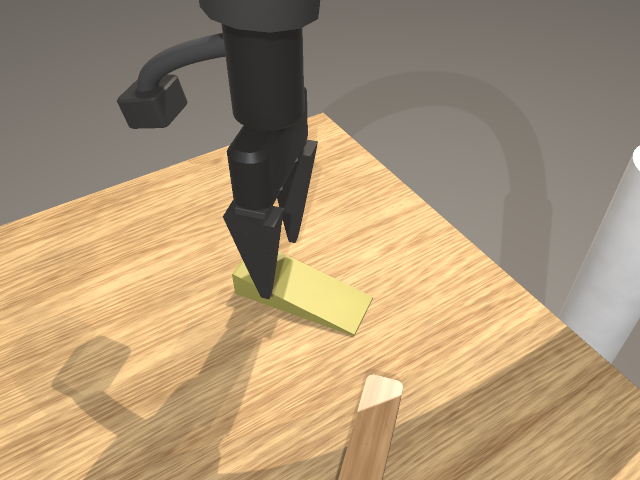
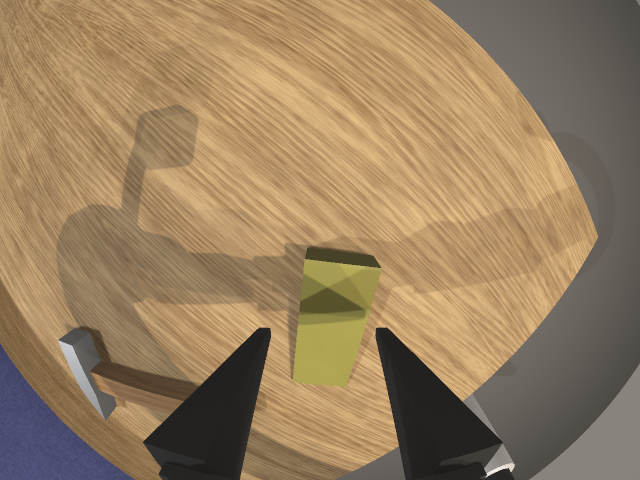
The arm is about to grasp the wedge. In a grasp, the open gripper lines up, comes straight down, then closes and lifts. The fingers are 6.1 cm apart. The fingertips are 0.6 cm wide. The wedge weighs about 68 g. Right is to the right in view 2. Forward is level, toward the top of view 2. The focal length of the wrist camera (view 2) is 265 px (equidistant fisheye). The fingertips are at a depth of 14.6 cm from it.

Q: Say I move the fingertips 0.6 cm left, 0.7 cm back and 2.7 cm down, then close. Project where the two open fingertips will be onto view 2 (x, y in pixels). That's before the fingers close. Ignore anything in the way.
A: (270, 318) and (359, 318)

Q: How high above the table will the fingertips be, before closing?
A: 1.0 cm

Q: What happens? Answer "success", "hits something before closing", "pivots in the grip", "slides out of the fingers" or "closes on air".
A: hits something before closing

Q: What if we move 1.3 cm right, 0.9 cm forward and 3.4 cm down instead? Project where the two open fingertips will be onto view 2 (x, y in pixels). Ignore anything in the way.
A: (297, 294) and (385, 293)

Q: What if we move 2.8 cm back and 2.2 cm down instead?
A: (279, 349) and (366, 349)

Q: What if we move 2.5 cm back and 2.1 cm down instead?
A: (278, 345) and (367, 345)

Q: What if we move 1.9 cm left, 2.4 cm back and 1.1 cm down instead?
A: (249, 350) and (341, 353)
